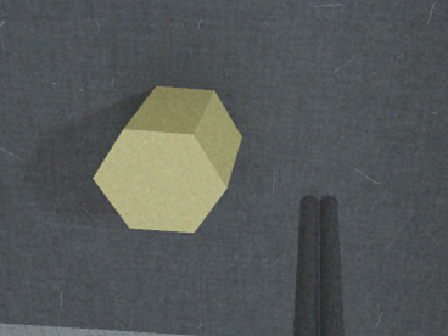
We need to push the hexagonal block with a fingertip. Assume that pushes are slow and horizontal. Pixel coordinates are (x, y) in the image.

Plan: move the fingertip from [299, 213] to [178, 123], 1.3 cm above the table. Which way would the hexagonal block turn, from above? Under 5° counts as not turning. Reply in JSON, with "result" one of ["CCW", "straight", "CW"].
{"result": "CCW"}
